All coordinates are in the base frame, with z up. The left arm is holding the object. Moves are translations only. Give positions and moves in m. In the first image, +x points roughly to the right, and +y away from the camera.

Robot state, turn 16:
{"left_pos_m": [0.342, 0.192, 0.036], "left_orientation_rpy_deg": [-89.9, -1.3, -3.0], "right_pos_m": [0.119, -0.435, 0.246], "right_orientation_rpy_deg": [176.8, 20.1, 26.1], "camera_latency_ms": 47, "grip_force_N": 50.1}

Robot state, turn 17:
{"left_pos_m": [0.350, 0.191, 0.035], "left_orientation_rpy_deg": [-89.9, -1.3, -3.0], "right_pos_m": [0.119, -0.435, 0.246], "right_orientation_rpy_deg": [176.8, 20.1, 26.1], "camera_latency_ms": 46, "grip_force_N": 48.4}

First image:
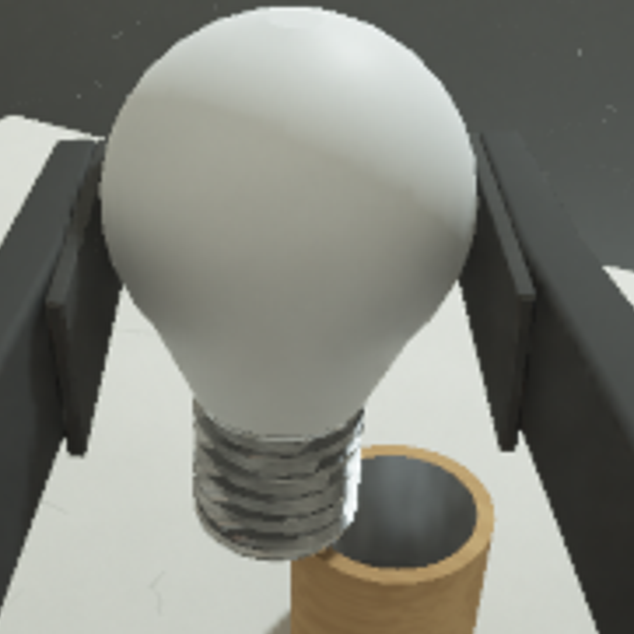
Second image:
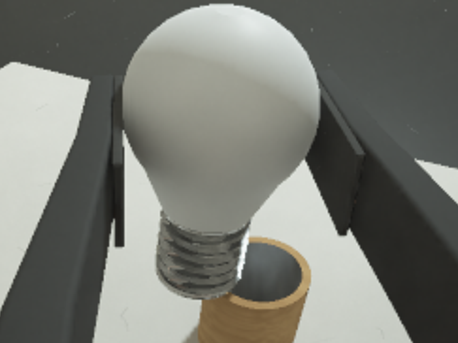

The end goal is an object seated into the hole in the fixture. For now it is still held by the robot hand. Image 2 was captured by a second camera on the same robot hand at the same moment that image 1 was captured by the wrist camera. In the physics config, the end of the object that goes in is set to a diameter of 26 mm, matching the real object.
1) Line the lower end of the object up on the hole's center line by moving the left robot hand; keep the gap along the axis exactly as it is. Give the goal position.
[0.369, 0.191, 0.035]
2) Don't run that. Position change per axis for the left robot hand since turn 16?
[0.008, -0.001, -0.001]
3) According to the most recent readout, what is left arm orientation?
[-89.9, -1.3, -3.0]
